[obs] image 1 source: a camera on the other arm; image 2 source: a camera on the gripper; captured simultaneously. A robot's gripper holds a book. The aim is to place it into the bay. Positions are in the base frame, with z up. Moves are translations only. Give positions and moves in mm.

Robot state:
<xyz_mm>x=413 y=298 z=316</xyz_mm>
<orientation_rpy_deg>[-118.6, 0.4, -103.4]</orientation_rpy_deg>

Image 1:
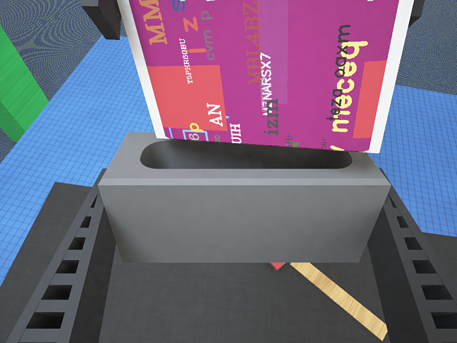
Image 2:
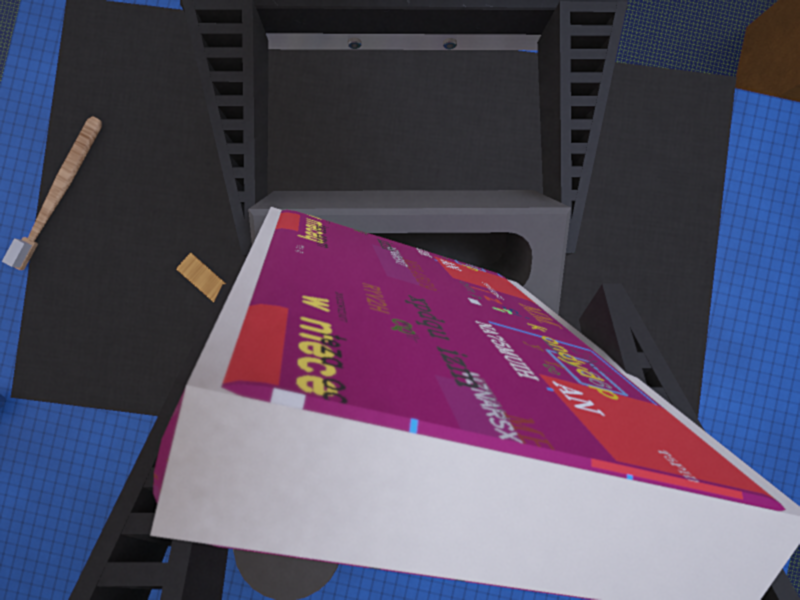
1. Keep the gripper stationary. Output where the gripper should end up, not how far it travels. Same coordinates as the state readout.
x=413 y=298 z=316
